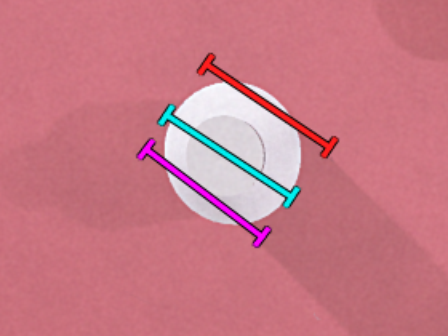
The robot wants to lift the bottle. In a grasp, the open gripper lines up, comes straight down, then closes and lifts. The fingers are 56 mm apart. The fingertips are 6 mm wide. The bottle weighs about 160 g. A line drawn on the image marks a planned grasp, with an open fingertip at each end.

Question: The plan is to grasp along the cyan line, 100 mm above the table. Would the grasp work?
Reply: Yes.
